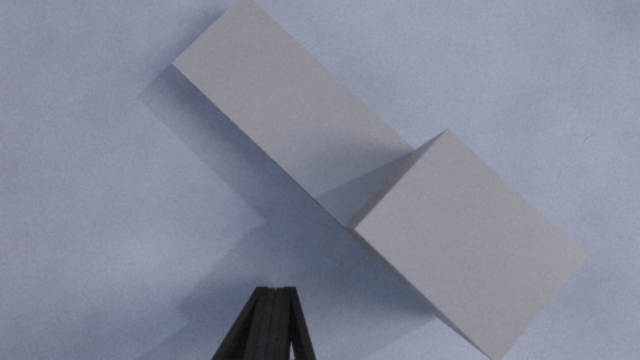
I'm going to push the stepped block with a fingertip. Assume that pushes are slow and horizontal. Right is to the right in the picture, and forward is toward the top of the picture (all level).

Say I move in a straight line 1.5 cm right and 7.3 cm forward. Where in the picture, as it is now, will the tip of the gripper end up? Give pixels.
[325, 76]

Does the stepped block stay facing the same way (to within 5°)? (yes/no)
no
